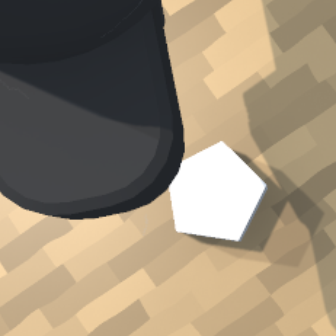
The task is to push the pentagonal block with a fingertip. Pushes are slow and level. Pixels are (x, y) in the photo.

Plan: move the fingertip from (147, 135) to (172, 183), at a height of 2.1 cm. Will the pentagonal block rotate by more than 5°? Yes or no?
Yes
